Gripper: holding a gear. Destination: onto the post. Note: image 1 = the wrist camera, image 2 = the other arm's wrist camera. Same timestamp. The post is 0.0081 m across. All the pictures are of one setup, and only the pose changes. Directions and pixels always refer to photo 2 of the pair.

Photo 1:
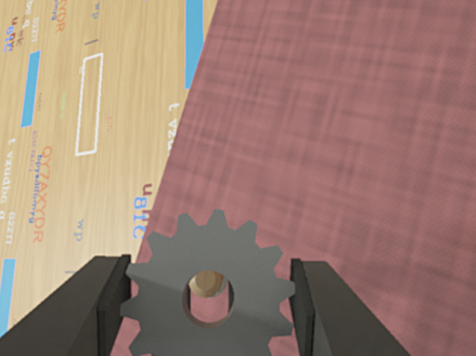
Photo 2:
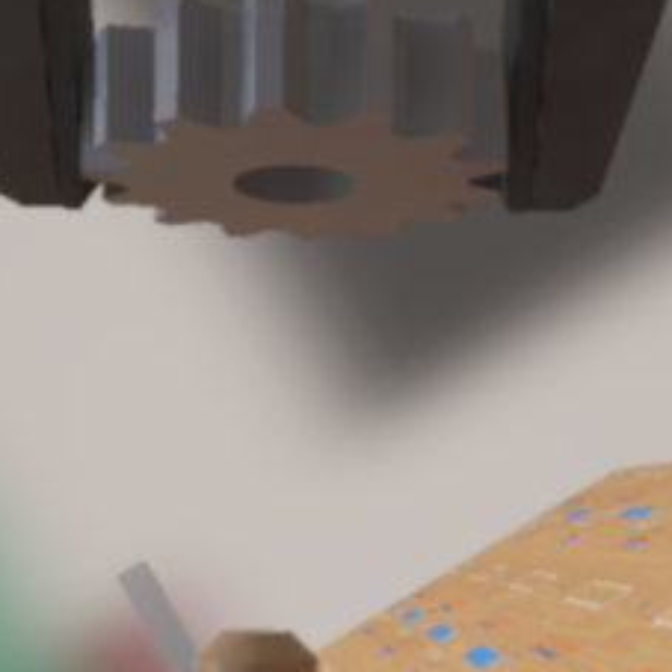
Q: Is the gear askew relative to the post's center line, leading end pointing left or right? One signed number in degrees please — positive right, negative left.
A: 0

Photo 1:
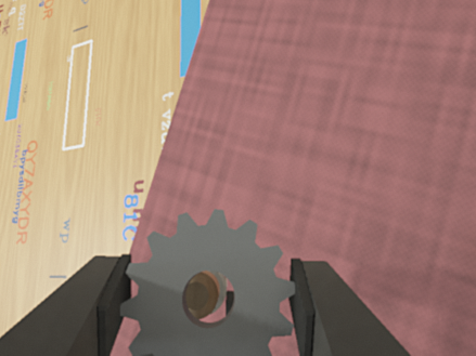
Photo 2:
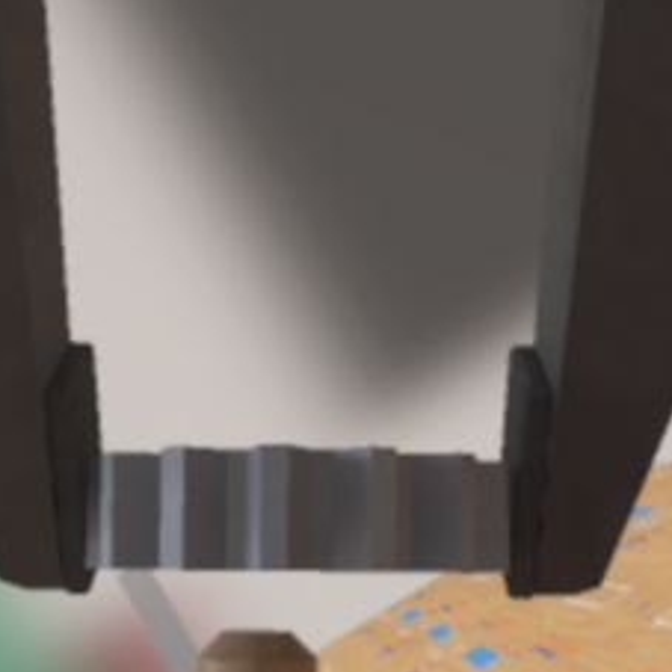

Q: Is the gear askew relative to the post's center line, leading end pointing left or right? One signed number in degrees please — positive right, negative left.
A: 0

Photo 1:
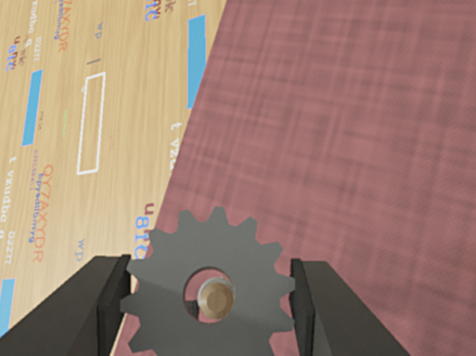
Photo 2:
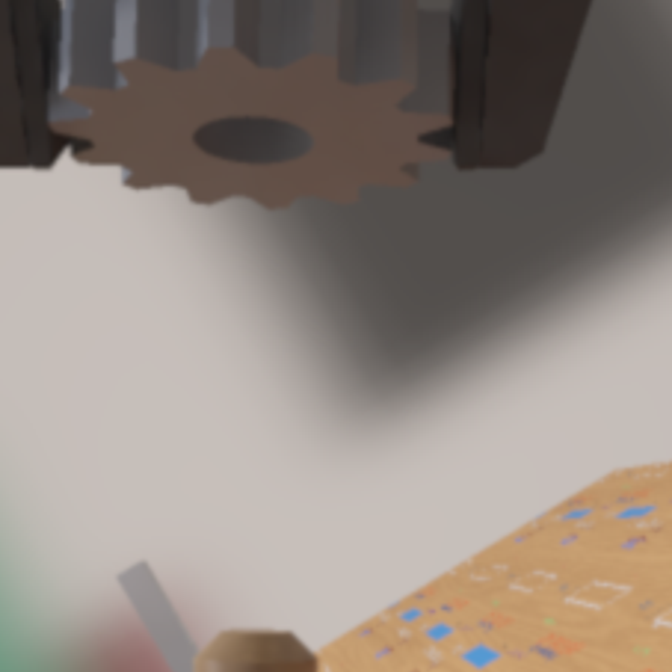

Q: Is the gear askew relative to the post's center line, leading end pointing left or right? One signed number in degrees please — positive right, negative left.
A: -1

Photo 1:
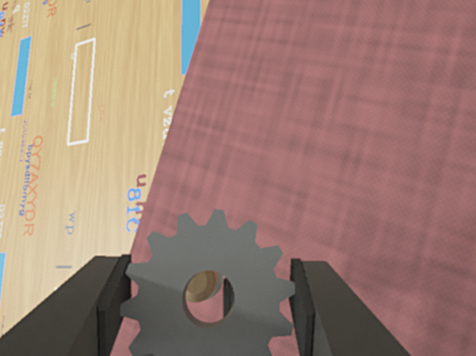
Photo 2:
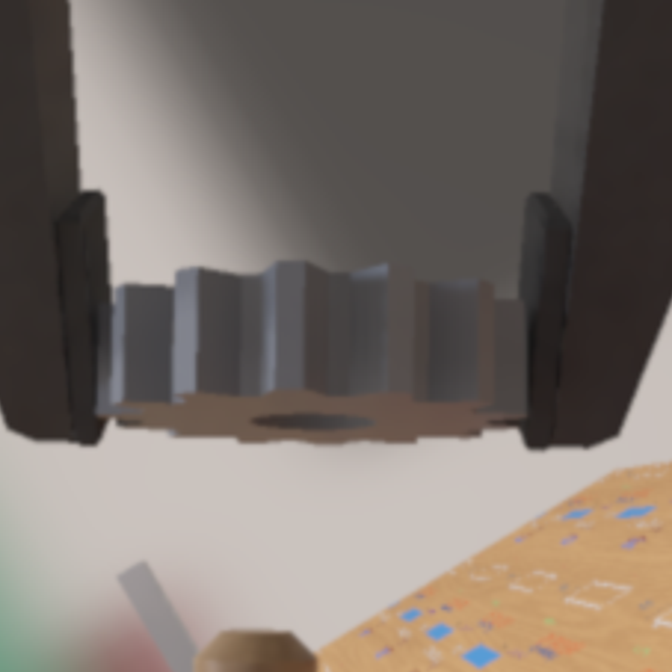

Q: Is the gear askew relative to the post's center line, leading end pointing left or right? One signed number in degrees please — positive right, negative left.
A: 0

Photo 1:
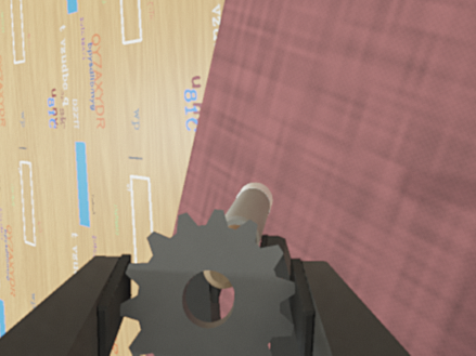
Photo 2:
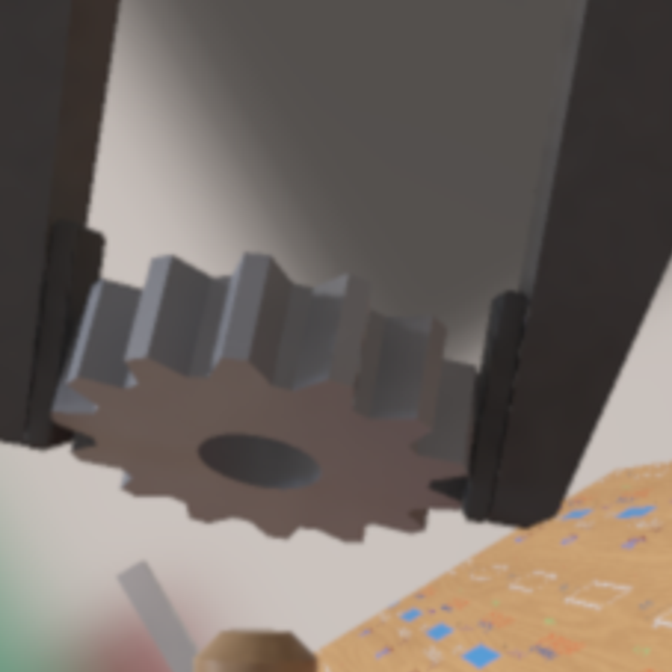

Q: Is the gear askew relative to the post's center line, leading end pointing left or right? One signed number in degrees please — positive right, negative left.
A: -10

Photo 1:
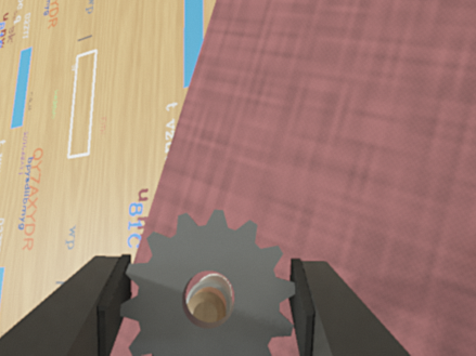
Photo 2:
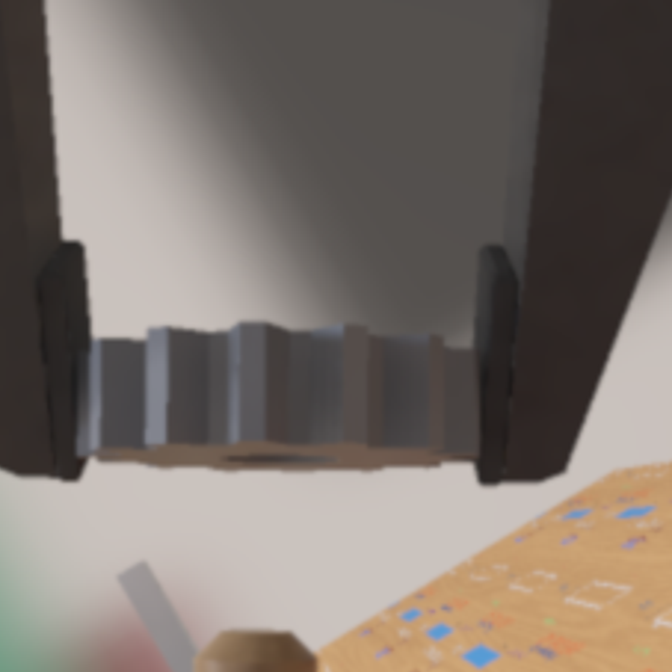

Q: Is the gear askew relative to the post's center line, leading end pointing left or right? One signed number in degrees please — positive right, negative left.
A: 0
